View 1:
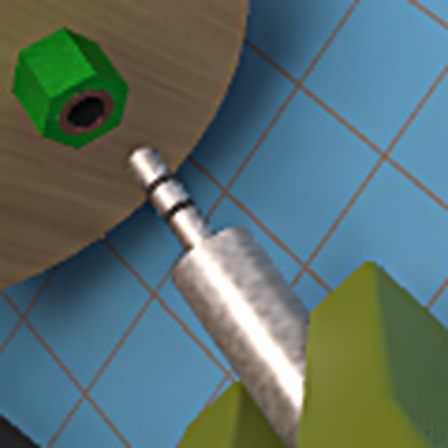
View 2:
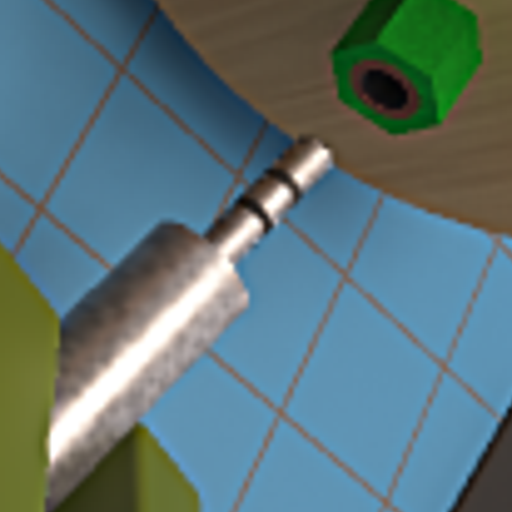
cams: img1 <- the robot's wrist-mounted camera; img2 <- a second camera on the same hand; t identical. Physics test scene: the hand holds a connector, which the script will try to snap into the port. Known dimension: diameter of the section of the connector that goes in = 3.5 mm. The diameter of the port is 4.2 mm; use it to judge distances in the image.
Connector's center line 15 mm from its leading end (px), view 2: (192, 275)
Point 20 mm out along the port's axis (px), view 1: (177, 246)
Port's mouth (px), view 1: (86, 112)
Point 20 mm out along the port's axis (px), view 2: (256, 271)

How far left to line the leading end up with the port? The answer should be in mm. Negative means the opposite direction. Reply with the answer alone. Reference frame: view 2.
-1.5

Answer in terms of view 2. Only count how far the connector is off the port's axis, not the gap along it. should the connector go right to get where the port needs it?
yes

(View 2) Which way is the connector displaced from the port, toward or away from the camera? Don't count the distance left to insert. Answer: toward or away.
away
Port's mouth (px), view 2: (384, 89)
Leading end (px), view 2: (318, 148)

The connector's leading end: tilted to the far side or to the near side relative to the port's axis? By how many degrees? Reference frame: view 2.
Near side, 7°

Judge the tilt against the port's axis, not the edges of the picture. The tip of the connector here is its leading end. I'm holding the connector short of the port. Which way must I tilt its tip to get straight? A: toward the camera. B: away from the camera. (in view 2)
B
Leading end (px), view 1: (138, 154)
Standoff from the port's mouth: 5.6 mm
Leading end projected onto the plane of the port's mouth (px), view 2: (352, 101)

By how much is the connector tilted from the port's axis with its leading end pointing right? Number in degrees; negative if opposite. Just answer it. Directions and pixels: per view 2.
8
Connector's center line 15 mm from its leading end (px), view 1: (217, 264)
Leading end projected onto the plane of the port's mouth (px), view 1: (114, 119)
